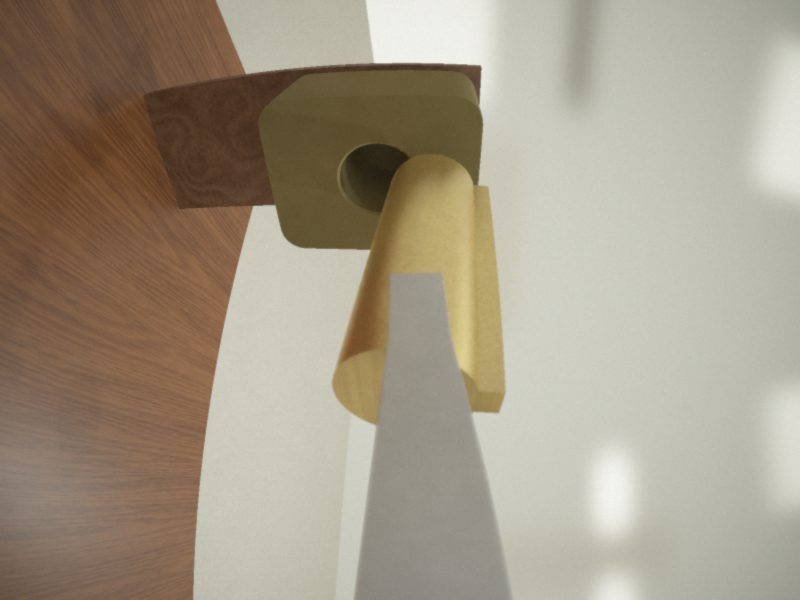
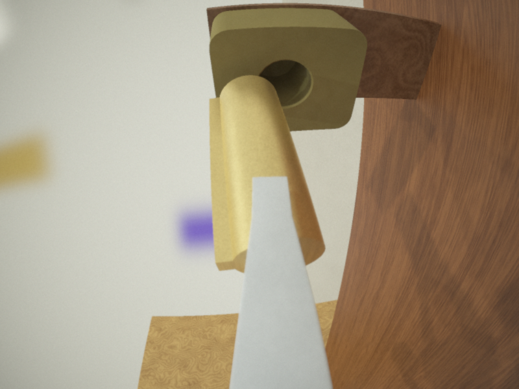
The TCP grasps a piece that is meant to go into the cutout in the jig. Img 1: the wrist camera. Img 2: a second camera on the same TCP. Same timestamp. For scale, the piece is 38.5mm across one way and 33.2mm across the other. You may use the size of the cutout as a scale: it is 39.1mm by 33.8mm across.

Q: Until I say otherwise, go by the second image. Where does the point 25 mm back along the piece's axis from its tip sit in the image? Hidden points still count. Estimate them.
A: [253, 127]
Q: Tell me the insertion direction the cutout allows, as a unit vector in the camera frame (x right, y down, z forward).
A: [-0.10, -0.79, 0.60]
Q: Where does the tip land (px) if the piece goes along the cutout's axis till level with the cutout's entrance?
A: [246, 89]
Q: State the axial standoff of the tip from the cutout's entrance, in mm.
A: 11.9
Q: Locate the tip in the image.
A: [248, 100]
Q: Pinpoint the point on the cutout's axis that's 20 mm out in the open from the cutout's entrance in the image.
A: [291, 102]
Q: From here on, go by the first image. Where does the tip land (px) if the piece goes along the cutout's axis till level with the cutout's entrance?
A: [432, 178]
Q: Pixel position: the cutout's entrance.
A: [378, 180]
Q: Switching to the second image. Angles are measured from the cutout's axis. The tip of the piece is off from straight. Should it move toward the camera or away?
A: away
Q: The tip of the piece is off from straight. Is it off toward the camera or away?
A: toward
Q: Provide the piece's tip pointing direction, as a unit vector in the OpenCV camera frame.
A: [-0.14, -0.80, 0.58]
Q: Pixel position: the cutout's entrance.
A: [284, 85]
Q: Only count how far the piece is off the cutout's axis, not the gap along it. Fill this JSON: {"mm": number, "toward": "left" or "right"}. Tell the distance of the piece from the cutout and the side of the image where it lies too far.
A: {"mm": 23.1, "toward": "left"}
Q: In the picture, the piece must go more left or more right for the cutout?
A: More right
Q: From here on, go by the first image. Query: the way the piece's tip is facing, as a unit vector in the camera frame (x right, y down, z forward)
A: [0.13, -0.67, 0.73]
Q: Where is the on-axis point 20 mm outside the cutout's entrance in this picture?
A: [371, 204]
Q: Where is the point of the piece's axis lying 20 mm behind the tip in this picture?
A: [428, 218]
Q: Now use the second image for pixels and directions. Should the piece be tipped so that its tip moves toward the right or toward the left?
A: Its tip should move toward the right.
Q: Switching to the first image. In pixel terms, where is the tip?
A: [432, 192]
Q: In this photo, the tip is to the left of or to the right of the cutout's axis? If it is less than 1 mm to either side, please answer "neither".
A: right
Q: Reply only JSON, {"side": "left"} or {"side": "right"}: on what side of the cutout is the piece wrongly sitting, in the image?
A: {"side": "right"}
